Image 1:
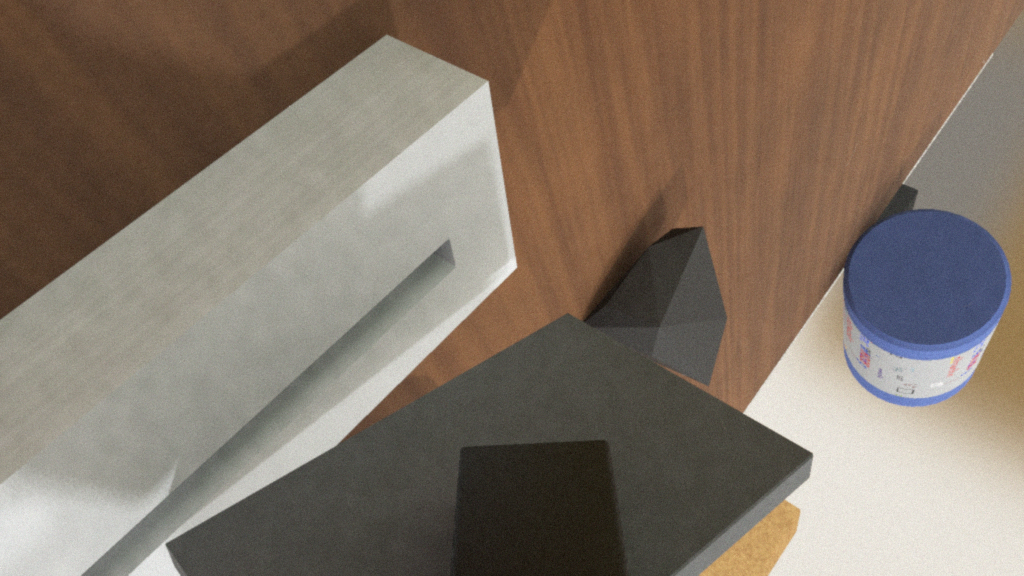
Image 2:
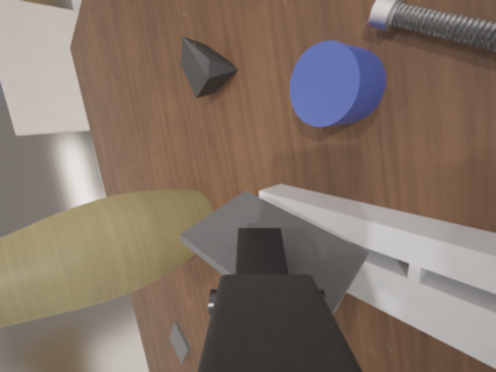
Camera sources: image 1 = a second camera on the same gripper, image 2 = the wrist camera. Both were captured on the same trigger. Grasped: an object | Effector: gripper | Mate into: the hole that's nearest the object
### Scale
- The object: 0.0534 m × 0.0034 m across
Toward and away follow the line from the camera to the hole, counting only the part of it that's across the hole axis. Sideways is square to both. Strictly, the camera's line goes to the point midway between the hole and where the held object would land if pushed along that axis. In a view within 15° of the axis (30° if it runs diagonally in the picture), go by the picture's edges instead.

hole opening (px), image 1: [275, 417]
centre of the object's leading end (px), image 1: [395, 422]
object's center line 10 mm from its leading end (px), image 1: [449, 468]
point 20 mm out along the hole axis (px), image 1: [411, 528]
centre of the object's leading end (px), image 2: [298, 219]
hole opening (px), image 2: [327, 240]
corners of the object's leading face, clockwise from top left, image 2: [246, 190], [369, 251], [366, 258], [246, 196]
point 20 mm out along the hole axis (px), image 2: [294, 261]
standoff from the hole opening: 6 mm
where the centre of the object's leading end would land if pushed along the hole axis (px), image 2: [307, 215]
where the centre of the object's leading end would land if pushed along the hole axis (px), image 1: [357, 394]
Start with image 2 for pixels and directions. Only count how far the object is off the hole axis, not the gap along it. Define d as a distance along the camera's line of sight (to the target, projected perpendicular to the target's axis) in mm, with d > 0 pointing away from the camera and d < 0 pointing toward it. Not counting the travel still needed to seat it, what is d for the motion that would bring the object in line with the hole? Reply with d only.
-2
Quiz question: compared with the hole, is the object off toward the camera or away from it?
Away from it
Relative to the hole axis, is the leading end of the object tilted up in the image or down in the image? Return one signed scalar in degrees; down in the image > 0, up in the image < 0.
-13
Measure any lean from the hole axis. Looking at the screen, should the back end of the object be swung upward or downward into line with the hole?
upward
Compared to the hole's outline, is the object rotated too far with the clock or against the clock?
with
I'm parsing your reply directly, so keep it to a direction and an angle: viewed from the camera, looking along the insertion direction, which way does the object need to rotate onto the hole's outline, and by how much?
counterclockwise 14°
